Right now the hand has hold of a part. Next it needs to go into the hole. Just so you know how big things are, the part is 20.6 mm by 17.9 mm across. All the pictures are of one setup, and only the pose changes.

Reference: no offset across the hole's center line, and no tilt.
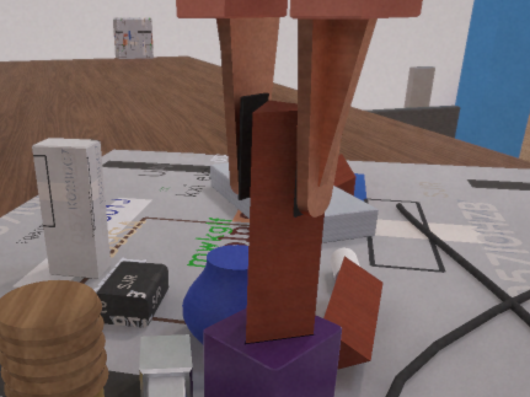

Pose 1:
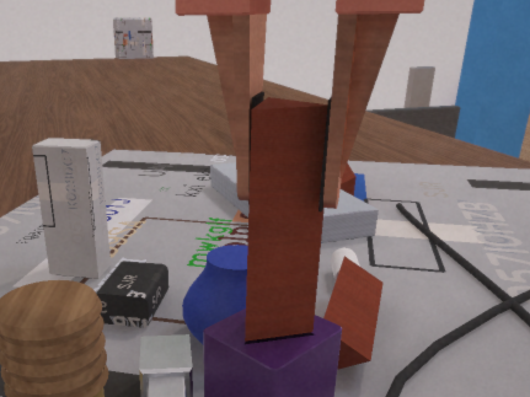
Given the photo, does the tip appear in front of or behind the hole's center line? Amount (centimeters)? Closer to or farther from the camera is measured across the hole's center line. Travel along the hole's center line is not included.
0.0 cm
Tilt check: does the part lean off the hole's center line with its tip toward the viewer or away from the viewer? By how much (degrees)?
0°
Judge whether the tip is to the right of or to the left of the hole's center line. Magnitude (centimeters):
0.0 cm
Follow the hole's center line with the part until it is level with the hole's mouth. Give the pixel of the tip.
(272, 328)

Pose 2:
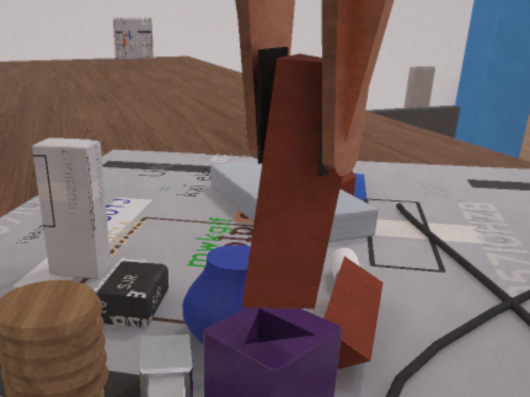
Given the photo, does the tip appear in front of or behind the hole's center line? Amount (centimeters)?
In front, 0.3 cm
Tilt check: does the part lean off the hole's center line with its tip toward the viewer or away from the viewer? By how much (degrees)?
Away, 1°
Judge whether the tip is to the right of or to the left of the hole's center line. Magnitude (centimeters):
0.0 cm
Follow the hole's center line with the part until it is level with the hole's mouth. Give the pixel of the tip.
(271, 333)

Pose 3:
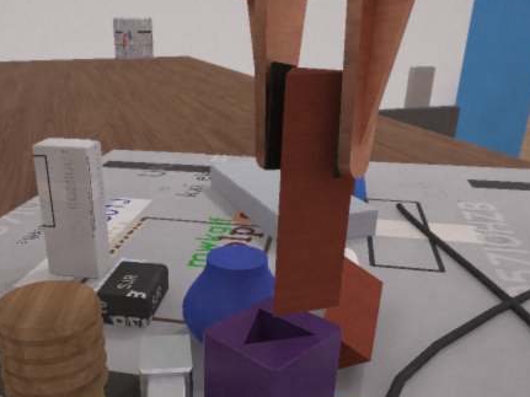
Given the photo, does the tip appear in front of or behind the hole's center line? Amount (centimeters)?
Behind, 0.2 cm
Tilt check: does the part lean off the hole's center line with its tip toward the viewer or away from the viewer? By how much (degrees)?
0°
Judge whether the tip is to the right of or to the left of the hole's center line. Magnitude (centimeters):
Right, 0.6 cm
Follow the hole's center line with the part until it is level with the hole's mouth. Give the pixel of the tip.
(295, 326)

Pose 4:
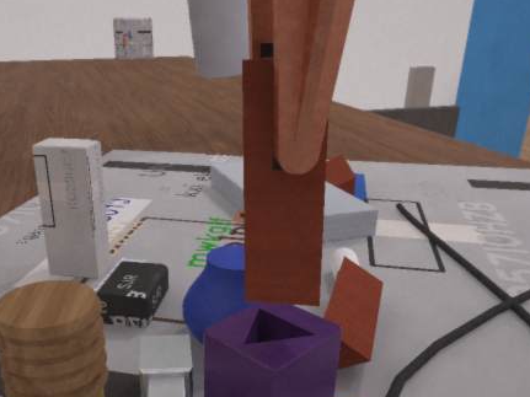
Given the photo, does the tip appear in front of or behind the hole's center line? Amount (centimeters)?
0.0 cm
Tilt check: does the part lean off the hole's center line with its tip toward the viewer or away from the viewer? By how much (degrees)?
Toward, 2°
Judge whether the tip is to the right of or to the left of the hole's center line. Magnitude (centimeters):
Right, 0.3 cm
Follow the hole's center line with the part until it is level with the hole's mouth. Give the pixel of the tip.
(281, 329)

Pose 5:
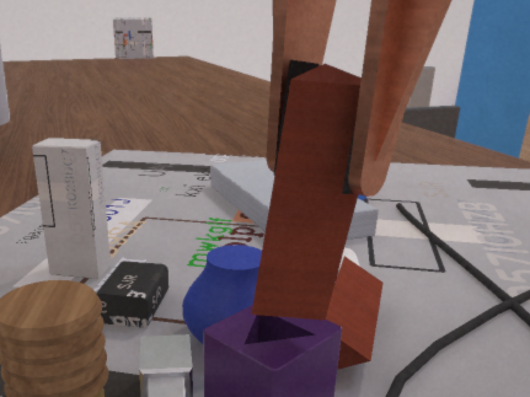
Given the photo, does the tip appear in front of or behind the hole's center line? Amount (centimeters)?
In front, 0.2 cm
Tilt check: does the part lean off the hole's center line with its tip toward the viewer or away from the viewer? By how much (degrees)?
Away, 8°
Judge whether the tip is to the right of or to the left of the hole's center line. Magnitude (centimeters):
Right, 0.3 cm
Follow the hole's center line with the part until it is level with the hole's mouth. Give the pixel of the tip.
(284, 332)

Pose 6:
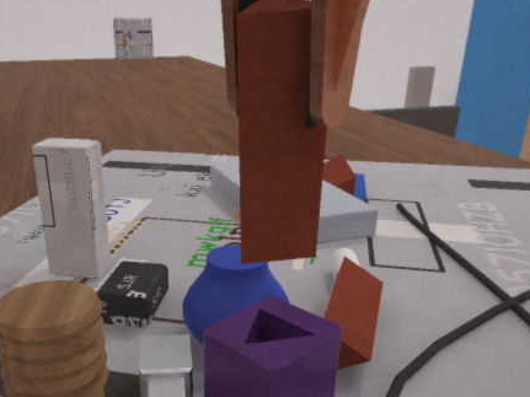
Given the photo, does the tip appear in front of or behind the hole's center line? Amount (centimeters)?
Behind, 0.3 cm
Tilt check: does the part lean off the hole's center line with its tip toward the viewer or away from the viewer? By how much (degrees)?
Away, 13°
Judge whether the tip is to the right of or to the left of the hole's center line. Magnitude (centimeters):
Left, 0.1 cm
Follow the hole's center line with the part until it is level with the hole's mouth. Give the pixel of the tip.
(270, 323)

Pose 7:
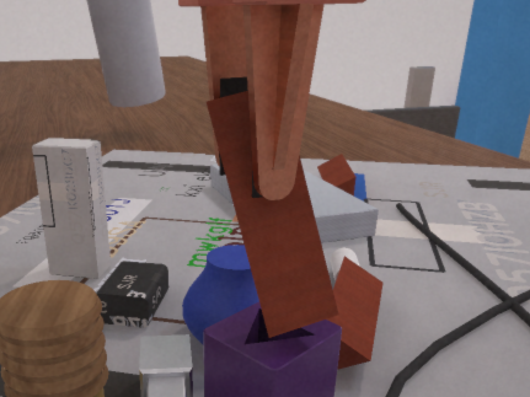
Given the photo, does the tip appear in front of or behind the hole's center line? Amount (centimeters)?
In front, 0.5 cm
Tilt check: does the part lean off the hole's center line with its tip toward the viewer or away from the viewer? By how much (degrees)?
Toward, 13°
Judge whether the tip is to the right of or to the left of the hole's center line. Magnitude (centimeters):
Right, 0.7 cm
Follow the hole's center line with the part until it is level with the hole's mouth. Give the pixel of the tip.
(295, 339)
